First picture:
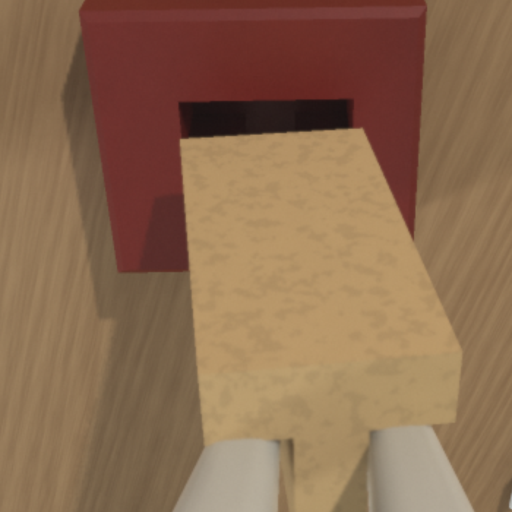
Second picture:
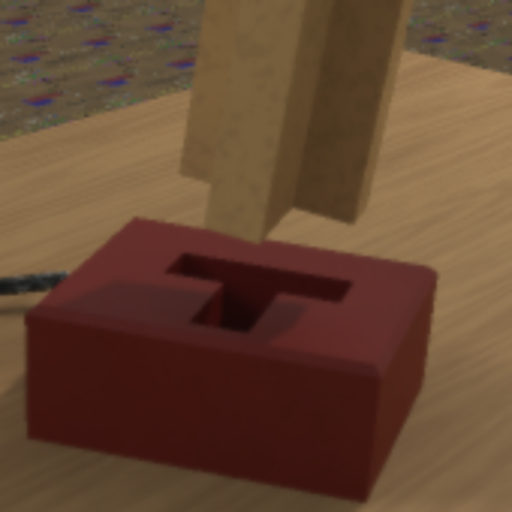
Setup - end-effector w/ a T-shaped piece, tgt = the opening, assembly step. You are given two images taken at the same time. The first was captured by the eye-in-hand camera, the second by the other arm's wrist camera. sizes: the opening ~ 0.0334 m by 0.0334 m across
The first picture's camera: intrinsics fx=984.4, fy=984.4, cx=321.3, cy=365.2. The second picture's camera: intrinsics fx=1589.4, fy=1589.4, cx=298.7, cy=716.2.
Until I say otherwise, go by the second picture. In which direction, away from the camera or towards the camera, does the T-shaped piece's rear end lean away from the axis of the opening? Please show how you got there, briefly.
Leading end at [258, 208]
30 mm back along its center line: [291, 29]
If it were straight, that would be at [270, 24]
The difference has a component of 1.2 px towards the camera
At about 1.36 px/mm, that's 1.2 / 1.36 = 0.9 mm
Its rear end leans asin(0.9 / 30) = 2° that way, so its leading end points away from the camera
So: towards
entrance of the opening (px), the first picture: [269, 180]
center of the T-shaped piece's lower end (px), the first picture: [274, 215]
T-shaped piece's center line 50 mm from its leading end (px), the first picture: [311, 375]
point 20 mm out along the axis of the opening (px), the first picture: [267, 229]
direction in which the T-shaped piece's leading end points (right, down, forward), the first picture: [-0.15, -0.59, 0.79]
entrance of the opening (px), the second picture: [244, 296]
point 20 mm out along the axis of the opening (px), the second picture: [251, 184]
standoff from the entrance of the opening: 15.9 mm
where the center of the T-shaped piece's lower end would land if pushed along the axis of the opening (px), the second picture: [251, 296]
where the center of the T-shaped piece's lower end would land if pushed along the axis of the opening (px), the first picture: [275, 178]
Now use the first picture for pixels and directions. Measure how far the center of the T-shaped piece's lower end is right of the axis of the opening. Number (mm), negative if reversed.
1.2
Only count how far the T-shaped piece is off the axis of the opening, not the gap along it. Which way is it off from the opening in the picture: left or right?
Right
